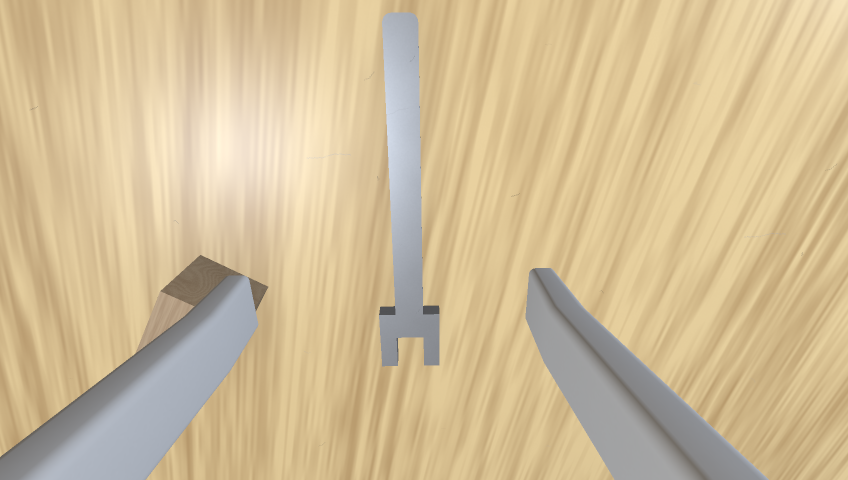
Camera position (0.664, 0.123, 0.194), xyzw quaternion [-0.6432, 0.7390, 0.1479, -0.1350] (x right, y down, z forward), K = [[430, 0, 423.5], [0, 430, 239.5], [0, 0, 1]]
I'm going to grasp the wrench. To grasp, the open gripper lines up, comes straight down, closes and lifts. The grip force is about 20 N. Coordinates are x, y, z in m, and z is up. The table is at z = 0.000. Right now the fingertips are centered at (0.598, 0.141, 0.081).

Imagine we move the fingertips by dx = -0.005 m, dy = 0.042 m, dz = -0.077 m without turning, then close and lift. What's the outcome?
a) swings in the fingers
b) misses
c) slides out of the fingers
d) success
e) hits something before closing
e
